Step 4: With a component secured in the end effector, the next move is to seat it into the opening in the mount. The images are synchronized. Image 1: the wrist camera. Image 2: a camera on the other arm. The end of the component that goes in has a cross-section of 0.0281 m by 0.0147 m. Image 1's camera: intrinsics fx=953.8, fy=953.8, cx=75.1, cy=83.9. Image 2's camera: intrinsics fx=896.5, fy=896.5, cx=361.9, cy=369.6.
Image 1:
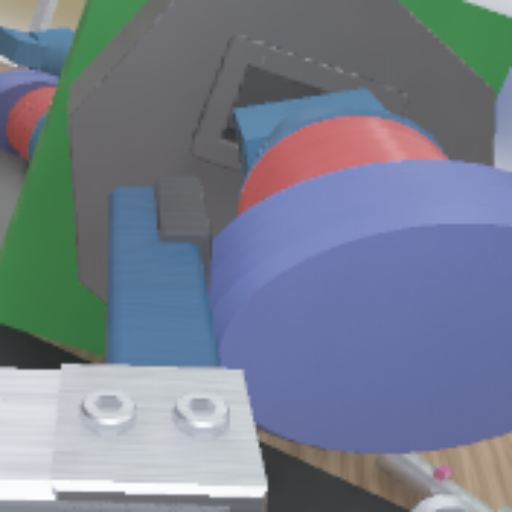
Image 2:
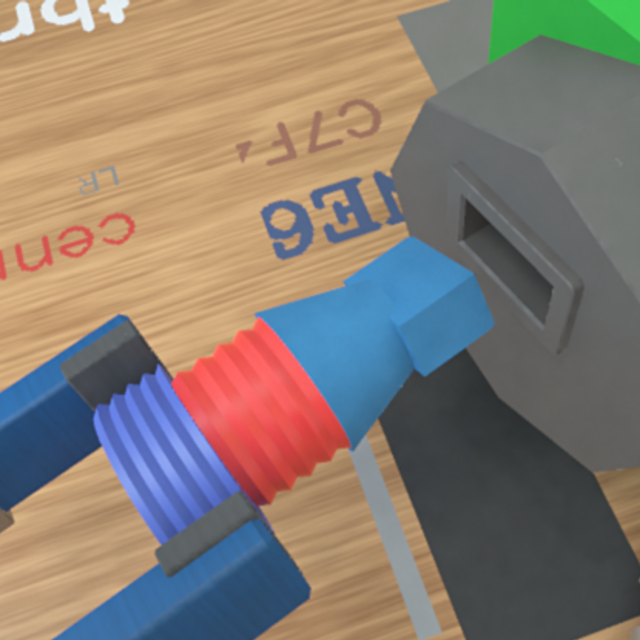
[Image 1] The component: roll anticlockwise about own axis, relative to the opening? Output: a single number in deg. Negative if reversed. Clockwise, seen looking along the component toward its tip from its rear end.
29
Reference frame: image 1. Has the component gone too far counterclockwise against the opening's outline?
Yes
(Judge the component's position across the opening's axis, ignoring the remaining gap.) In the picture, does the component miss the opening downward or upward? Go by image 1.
It misses upward in the picture.
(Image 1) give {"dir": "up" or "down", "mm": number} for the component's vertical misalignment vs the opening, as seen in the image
{"dir": "up", "mm": 2}
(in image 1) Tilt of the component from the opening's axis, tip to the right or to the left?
right
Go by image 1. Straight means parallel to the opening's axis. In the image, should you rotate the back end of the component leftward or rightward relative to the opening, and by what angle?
Rightward, 2°
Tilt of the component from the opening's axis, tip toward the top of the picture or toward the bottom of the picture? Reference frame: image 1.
up
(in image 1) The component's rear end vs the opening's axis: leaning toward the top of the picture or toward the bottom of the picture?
down
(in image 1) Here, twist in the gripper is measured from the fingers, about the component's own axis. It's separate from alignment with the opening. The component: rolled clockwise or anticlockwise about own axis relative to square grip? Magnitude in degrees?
11° anticlockwise
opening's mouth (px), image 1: [299, 125]
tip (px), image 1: [302, 129]
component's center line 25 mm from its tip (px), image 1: [327, 173]
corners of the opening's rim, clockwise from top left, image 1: [249, 68], [377, 112], [348, 181], [222, 139]
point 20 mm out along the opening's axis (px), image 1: [320, 149]
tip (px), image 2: [452, 278]
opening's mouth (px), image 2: [502, 263]
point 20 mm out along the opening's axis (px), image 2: [433, 307]
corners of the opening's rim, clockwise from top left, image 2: [463, 197], [551, 286], [541, 327], [460, 242]
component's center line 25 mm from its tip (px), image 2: [363, 340]
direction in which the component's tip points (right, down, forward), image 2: [0.81, -0.57, 0.15]
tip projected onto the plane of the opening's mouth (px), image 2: [495, 251]
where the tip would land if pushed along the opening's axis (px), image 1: [290, 115]
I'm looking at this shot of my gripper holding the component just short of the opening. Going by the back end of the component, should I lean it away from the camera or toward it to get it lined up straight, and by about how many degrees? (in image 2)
Toward the camera, 5°
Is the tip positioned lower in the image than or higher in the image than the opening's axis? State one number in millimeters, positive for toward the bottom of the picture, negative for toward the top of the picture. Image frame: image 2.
-3
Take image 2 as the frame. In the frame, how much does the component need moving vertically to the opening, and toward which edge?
3 mm, toward the bottom edge
